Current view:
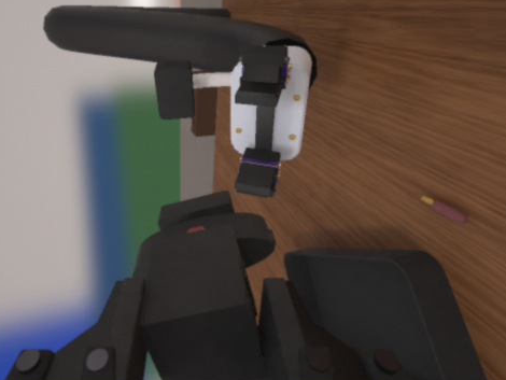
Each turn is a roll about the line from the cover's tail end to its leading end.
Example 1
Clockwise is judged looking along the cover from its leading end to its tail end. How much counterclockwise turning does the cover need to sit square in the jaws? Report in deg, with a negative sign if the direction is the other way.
15.8
